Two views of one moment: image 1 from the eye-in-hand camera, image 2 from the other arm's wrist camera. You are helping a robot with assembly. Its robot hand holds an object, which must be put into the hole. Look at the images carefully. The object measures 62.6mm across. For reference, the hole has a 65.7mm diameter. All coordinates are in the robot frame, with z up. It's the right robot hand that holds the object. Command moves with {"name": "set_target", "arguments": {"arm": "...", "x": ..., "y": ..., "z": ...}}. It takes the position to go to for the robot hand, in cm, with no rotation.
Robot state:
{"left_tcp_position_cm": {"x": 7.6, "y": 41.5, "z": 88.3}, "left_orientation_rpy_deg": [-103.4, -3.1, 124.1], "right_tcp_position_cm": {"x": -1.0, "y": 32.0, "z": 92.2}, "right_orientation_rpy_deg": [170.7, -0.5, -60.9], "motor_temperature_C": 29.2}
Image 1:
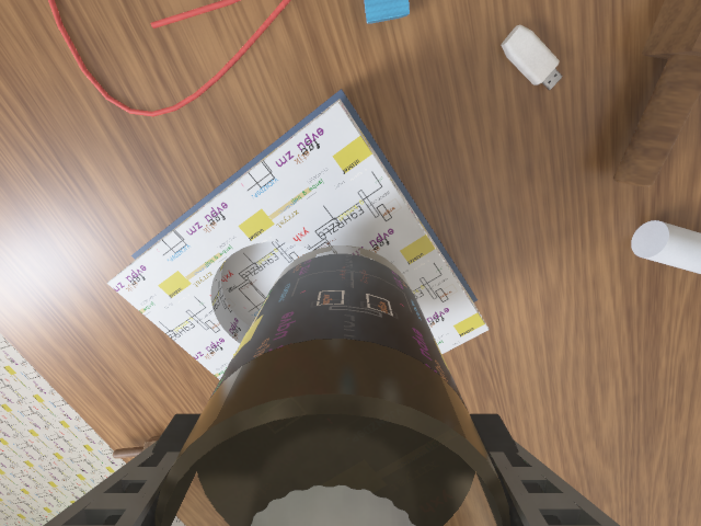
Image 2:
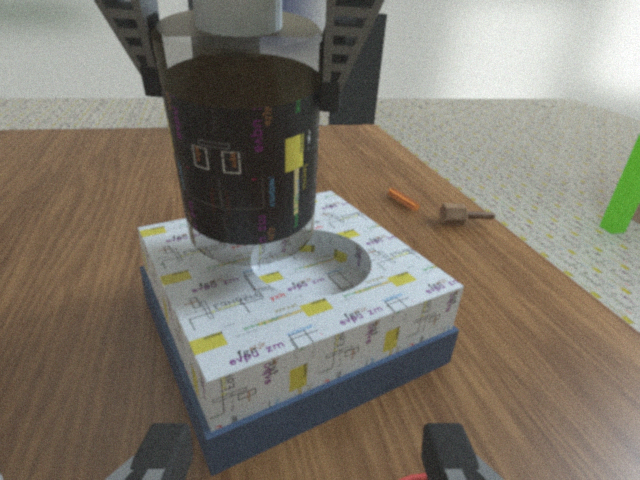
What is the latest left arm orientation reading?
[-103.4, -3.1, 124.1]
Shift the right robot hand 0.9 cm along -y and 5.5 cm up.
{"name": "set_target", "arguments": {"arm": "right", "x": -1.0, "y": 31.1, "z": 97.7}}
